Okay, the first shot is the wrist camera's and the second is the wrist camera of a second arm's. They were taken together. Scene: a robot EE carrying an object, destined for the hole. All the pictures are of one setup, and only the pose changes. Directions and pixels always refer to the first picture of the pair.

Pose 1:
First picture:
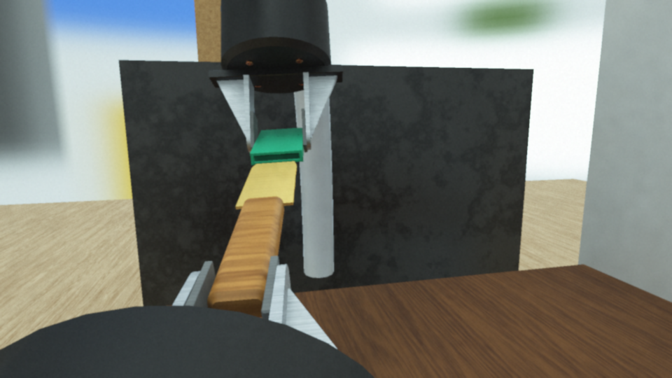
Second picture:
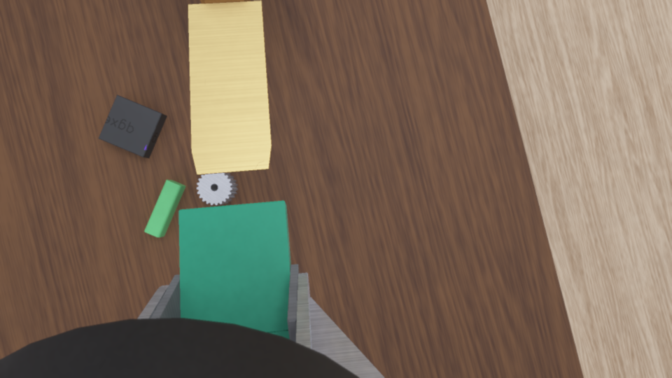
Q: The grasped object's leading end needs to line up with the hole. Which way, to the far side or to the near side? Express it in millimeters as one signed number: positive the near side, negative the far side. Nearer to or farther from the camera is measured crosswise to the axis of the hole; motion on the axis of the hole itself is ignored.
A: 0.0

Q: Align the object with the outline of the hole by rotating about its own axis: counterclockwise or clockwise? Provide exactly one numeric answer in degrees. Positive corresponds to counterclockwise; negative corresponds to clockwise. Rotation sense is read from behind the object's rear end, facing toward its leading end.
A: 0.0

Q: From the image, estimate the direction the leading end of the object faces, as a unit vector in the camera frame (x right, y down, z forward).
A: [-0.06, -0.37, 0.93]

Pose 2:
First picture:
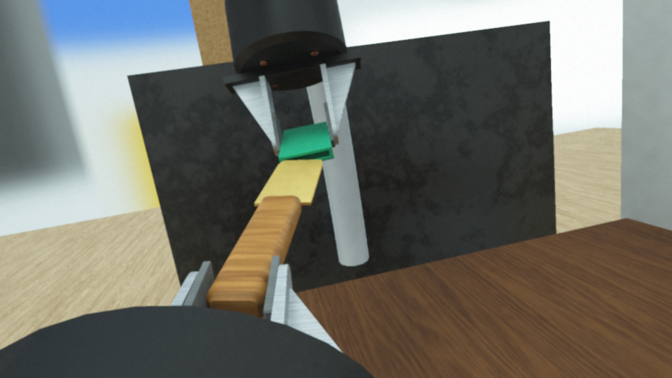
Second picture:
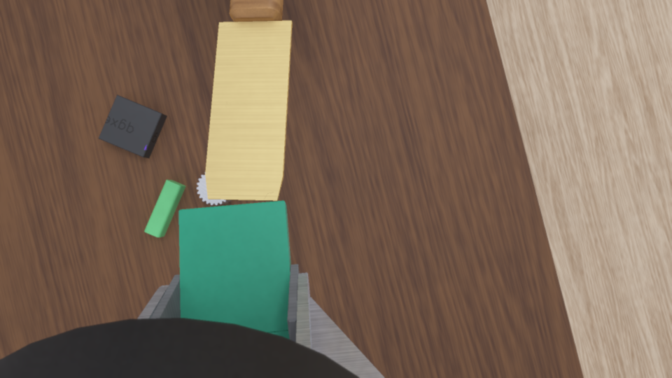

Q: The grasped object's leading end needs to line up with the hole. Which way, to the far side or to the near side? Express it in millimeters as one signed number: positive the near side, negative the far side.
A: +0.8

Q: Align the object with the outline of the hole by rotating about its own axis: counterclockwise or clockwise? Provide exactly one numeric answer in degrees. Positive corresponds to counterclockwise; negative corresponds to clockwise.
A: +8.3

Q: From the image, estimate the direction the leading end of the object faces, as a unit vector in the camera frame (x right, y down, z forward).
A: [0.07, -0.38, 0.92]

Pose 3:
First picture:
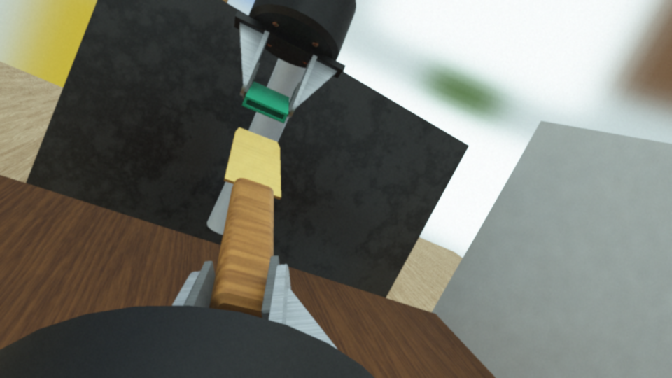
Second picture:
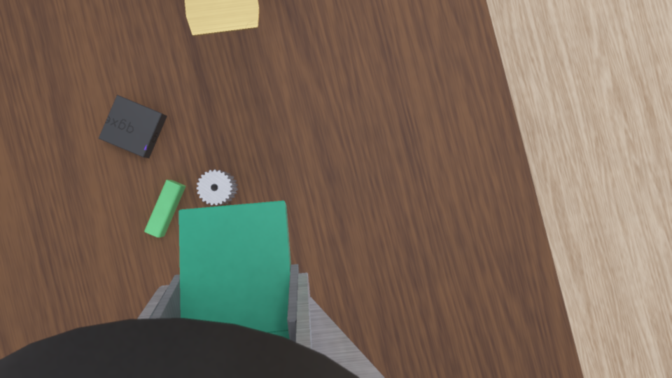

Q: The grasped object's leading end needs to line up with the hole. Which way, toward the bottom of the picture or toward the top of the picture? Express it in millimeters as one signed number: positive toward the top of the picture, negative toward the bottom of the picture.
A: +0.4

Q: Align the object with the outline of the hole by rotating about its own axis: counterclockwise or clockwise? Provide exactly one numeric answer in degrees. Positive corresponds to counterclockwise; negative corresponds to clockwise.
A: +0.1

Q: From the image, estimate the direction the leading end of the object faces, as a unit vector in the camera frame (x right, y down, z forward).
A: [-0.13, -0.50, 0.86]

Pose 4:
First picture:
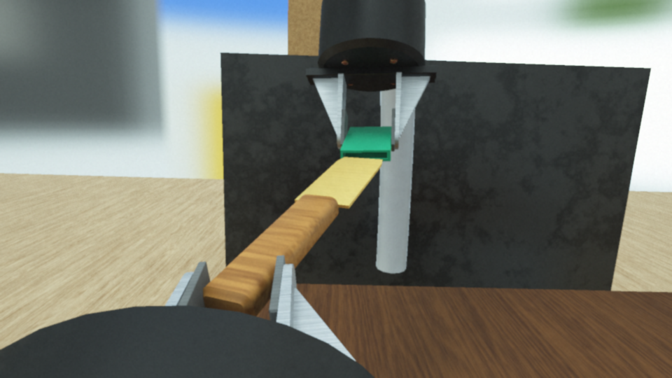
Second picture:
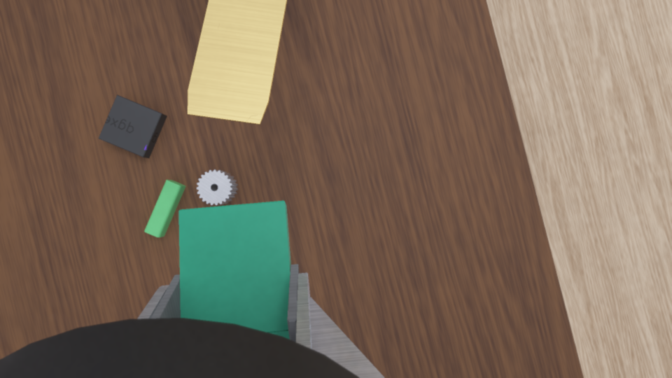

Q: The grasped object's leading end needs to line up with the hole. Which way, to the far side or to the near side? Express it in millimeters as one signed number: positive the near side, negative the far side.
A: -6.9

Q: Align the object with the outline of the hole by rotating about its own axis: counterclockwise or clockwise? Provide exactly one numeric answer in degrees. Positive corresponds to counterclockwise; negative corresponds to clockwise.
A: 0.0

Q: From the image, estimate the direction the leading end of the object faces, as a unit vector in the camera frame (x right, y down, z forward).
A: [0.35, -0.38, 0.85]
